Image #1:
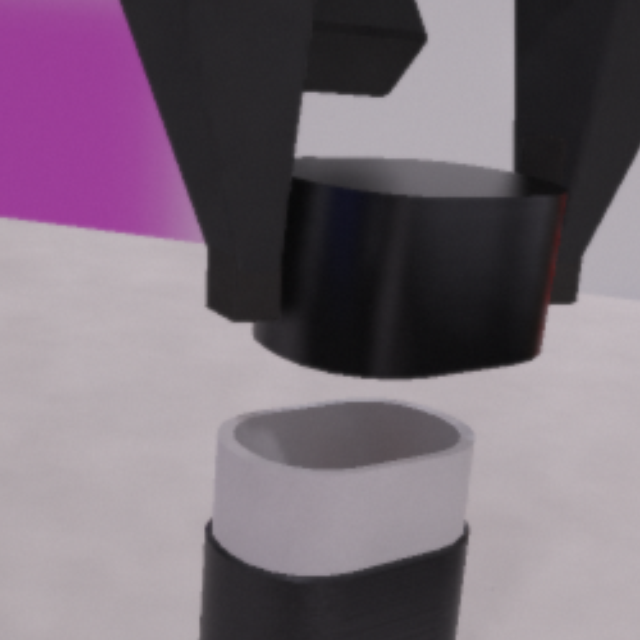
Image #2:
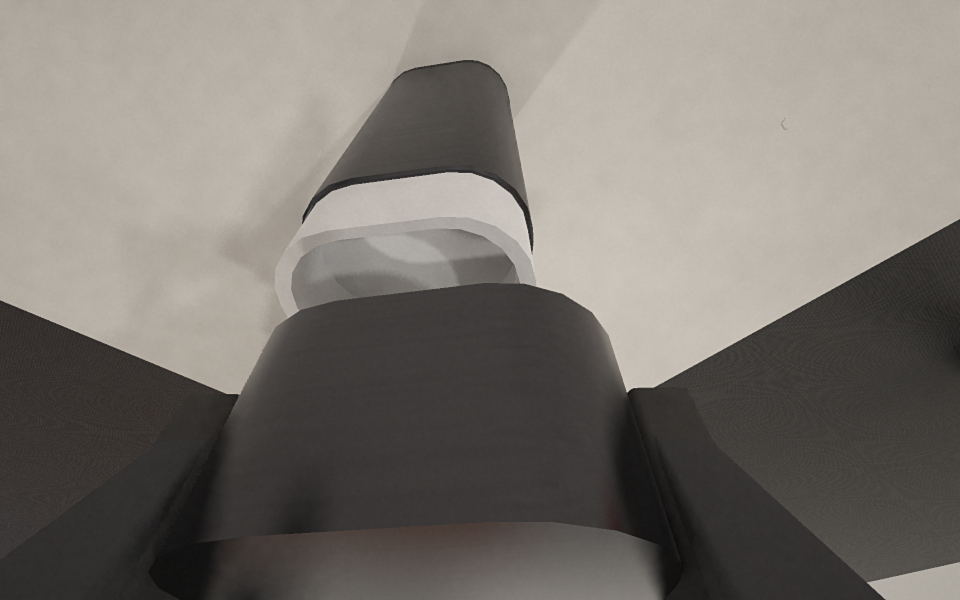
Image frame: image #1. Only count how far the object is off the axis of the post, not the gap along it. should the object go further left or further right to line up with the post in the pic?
further left

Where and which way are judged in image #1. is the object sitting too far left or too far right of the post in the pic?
too far right

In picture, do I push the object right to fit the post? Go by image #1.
No

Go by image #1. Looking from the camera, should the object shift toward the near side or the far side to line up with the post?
Near side

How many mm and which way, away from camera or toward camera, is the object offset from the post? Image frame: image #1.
2.0 mm away from the camera.

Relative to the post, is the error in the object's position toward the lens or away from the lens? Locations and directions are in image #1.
Away from the lens
